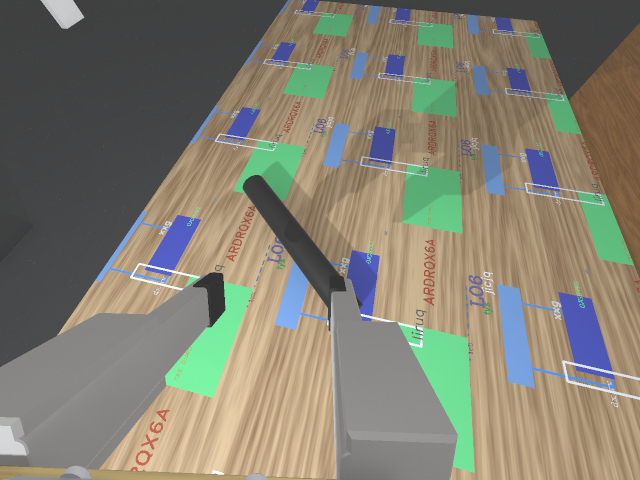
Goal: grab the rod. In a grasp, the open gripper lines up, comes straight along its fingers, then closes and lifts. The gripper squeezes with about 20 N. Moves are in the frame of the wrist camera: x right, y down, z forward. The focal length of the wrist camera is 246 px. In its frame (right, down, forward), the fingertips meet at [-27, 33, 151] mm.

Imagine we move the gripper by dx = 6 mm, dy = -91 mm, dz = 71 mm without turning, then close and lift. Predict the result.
The fingers miss it, and close on air.

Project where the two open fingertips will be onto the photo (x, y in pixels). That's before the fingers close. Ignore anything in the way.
[261, 175] and [332, 176]

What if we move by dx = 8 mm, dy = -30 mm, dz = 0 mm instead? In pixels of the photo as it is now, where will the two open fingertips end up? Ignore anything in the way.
[238, 242] and [342, 245]

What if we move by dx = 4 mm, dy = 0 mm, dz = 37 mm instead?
[248, 282] and [332, 284]

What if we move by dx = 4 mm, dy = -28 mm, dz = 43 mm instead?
[251, 245] and [332, 247]

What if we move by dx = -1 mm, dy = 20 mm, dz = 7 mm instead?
[227, 320] and [326, 323]
